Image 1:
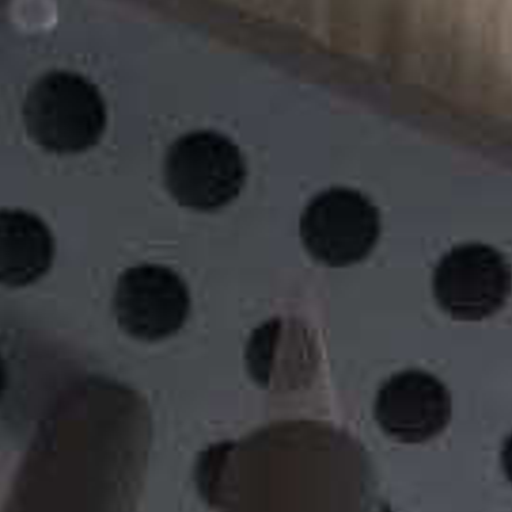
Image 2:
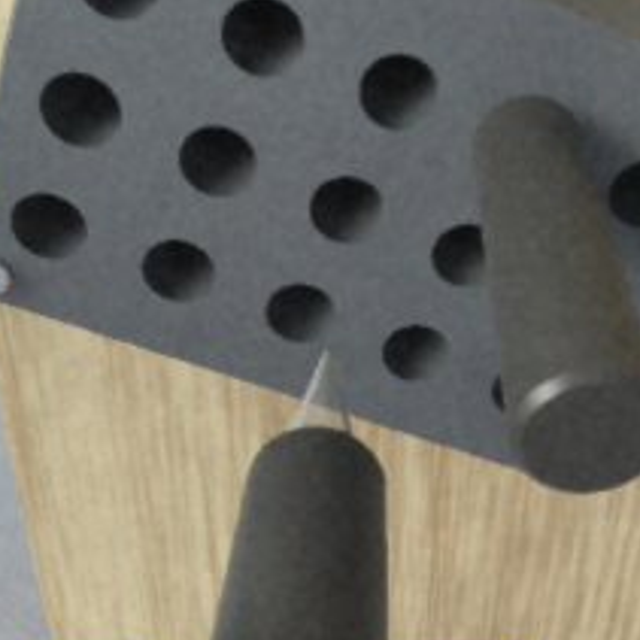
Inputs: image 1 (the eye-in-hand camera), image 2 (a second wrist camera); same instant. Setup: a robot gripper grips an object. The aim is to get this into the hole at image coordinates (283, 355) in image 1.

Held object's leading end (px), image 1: [301, 283]
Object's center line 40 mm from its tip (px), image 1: [299, 487]
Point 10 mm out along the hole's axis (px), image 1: [283, 381]
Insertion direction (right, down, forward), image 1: [-0.02, -0.30, 0.95]
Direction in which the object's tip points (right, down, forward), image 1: [-0.01, -0.51, 0.86]
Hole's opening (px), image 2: [346, 210]
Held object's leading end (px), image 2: [329, 356]
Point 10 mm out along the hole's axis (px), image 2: [344, 245]
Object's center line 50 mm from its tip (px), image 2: [311, 538]
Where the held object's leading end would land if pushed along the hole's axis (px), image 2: [334, 297]
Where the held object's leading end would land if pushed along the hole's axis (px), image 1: [300, 249]

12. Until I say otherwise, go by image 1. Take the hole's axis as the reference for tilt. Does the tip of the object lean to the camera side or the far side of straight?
It leans to the camera side, by 13°.

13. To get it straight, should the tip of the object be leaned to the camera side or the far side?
Lean it 13° to the far side.

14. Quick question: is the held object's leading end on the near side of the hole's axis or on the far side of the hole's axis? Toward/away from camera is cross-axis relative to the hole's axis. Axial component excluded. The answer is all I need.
Near side

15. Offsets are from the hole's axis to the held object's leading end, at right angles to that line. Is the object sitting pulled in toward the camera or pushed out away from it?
Pulled in toward the camera, 15 mm.

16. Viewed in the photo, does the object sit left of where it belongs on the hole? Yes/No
No
